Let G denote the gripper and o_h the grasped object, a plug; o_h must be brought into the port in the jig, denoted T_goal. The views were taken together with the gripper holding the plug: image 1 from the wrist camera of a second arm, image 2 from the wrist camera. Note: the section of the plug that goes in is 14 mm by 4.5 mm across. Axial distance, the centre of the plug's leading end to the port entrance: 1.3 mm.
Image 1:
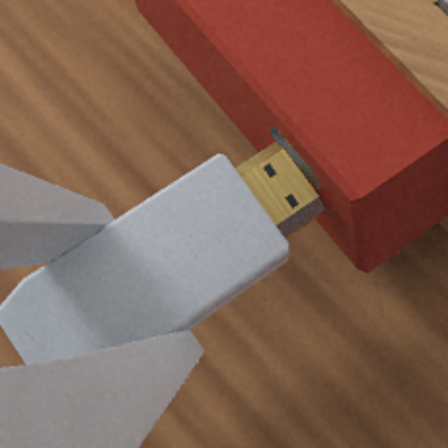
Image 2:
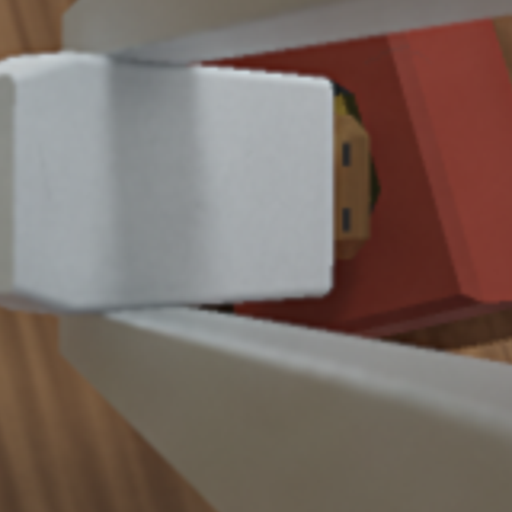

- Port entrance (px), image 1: (294, 155)
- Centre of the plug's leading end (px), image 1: (301, 175)
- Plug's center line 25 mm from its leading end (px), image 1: (171, 262)
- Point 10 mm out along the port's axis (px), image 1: (244, 188)
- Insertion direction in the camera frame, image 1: [0.78, -0.51, 0.36]
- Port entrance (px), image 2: (346, 149)
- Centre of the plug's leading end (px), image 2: (349, 187)
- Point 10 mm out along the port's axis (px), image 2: (289, 146)
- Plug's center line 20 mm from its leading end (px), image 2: (227, 185)
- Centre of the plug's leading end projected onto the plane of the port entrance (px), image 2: (356, 187)
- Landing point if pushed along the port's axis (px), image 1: (307, 171)
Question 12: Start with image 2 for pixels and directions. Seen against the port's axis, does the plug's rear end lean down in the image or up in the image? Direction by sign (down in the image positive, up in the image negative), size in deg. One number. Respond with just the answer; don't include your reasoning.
0
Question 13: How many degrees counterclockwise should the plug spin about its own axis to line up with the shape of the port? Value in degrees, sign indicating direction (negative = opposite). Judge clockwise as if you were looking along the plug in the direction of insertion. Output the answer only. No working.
+17
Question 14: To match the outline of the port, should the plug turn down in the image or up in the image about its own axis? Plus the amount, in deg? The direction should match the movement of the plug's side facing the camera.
17° up
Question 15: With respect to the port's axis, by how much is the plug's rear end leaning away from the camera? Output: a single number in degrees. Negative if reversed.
0
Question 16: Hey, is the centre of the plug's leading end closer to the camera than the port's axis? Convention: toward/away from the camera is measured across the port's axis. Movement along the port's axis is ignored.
Yes
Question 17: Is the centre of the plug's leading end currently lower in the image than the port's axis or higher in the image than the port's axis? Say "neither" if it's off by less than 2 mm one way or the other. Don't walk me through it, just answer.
Lower
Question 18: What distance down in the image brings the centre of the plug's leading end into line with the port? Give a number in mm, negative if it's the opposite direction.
-3.7
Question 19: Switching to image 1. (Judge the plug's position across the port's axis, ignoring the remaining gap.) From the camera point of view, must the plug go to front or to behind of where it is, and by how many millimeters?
To behind, 1.8 mm
